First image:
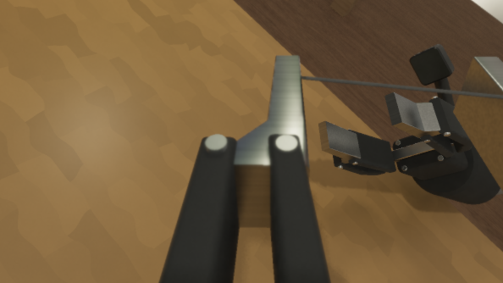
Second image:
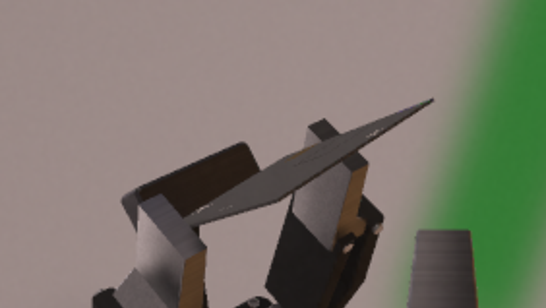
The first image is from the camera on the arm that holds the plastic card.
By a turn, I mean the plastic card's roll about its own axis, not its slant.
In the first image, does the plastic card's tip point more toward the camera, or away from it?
away
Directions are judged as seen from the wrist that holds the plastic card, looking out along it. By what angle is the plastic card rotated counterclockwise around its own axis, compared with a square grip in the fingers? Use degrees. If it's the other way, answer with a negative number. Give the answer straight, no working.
-5.2
